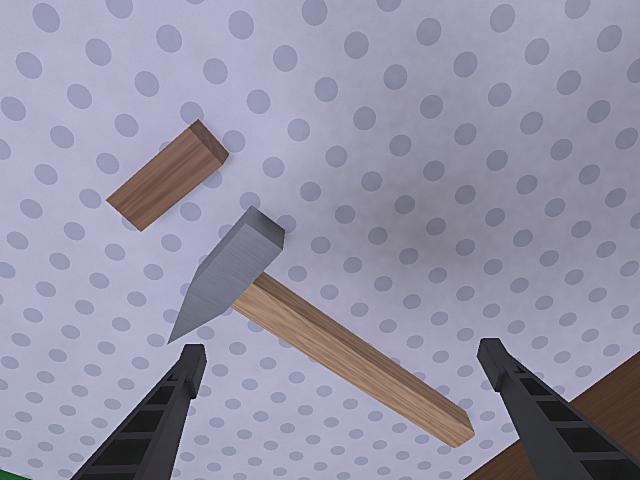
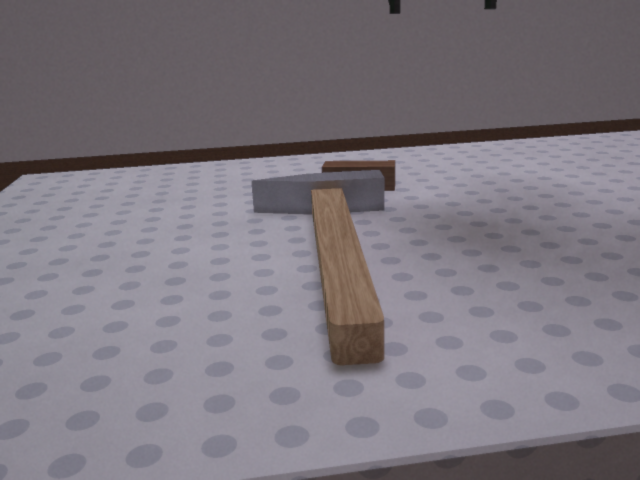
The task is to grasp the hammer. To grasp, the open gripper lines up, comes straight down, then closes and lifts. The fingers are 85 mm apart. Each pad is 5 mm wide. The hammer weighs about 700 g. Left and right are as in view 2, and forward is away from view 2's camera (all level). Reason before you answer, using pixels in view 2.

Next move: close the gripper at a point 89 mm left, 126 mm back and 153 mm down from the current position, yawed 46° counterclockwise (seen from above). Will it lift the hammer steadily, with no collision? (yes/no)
Open fingertips: [277, 254] and [400, 249]
Their height above the table: 9 mm
Way in: clear.
The fingers overlap it by 13 mm from their tips.
Width at the pads: 26 mm
Once gripped, the pads press on it head-on.
Weight: about 700 g
Center of mass: [331, 198], 115 mm horizontally from the middle of where it's gripped
That's more twist than the pads can resist.
Answer: no
